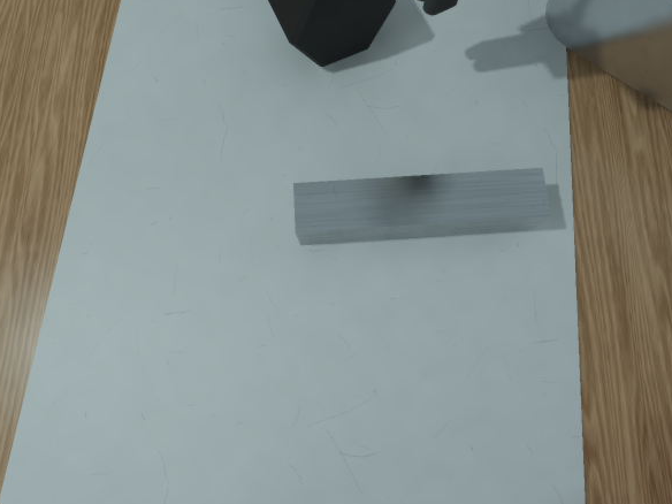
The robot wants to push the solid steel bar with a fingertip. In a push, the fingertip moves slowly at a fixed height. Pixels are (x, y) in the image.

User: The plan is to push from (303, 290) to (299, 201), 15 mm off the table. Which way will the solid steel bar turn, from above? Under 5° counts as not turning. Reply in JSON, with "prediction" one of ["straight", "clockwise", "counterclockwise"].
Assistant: {"prediction": "clockwise"}
